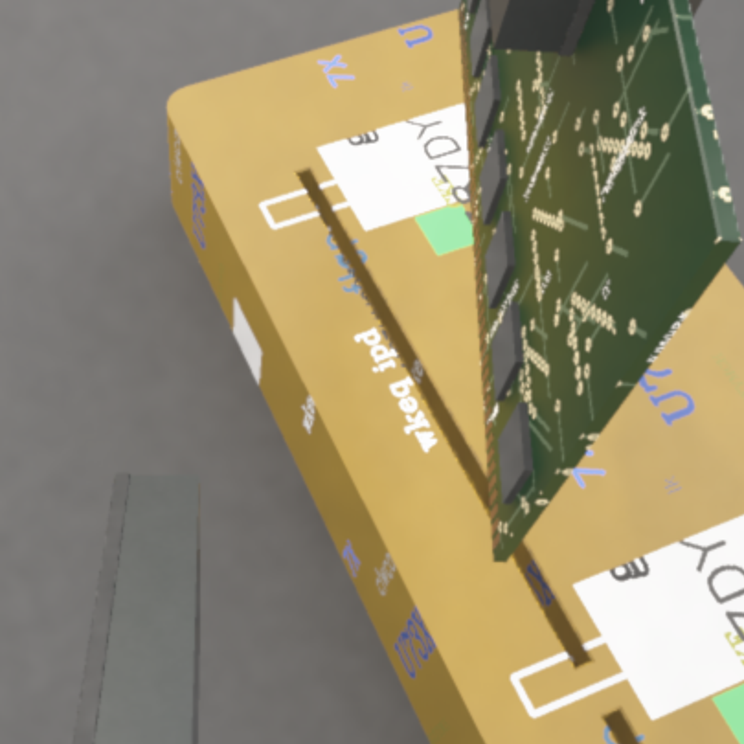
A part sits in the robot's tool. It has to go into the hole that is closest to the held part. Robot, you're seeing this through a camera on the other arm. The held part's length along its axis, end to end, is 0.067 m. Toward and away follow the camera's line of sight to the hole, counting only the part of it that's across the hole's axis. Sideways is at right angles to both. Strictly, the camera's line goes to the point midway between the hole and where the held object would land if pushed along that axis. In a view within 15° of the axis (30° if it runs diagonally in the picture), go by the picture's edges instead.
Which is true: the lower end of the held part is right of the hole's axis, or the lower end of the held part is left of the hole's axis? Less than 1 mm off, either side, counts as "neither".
neither

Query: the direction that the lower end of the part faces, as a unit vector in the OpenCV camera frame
[-0.01, 0.49, 0.87]

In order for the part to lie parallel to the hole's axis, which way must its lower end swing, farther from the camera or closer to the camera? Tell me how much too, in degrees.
0°

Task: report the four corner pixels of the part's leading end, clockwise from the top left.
[458, 22], [467, 23], [504, 543], [491, 542]

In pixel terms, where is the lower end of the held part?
[478, 244]

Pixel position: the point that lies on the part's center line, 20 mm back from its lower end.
[512, 153]

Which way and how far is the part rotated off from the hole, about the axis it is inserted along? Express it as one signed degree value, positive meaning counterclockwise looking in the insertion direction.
-25°

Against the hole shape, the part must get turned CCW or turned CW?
CCW

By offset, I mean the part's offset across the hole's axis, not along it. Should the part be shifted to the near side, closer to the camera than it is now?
Yes

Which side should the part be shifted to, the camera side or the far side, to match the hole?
The camera side, 9.2 mm.

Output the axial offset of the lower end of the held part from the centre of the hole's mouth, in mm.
27.3

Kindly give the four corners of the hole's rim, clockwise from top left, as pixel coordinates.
[299, 177], [313, 173], [587, 650], [570, 657]

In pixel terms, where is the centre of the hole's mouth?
[425, 384]

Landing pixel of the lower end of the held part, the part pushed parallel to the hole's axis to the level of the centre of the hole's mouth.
[443, 342]

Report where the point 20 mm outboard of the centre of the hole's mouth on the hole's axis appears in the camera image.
[448, 318]
